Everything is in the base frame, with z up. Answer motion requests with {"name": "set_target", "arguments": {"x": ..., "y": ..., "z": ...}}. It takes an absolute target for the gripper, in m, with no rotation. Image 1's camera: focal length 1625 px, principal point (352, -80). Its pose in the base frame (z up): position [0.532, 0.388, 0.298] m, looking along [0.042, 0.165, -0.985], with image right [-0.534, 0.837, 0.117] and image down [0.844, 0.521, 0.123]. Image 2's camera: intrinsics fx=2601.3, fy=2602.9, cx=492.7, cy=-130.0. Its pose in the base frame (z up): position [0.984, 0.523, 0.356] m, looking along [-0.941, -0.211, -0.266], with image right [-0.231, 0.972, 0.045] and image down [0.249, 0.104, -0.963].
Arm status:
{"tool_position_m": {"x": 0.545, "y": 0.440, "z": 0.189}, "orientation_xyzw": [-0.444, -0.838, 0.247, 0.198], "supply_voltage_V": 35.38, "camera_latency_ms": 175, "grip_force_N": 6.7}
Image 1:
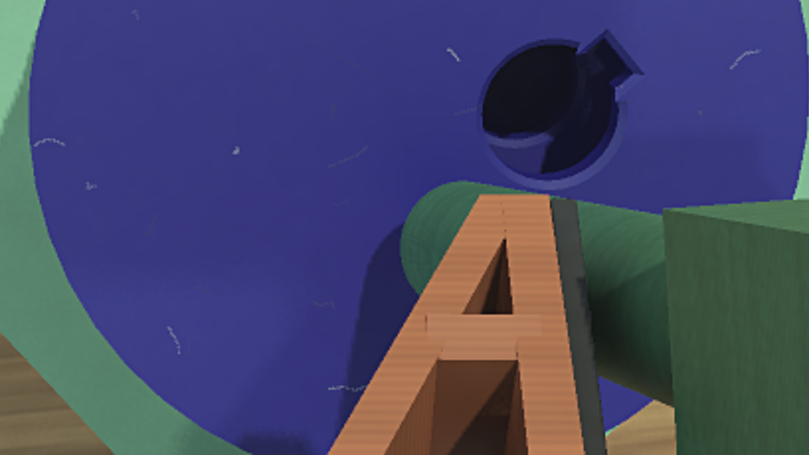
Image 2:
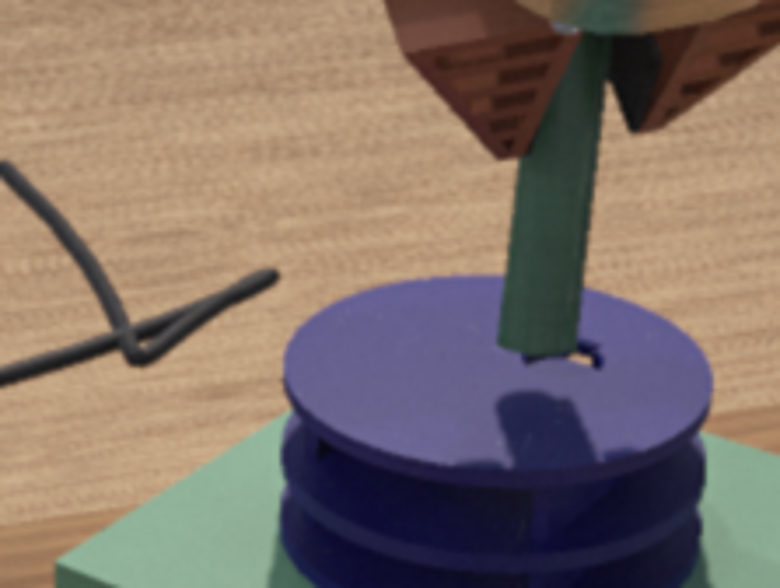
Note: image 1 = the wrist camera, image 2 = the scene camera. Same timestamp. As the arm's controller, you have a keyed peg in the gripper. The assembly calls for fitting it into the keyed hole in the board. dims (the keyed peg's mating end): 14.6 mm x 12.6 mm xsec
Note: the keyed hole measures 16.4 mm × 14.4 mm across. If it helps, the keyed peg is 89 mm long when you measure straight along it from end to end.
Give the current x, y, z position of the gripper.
{"x": 0.545, "y": 0.440, "z": 0.189}
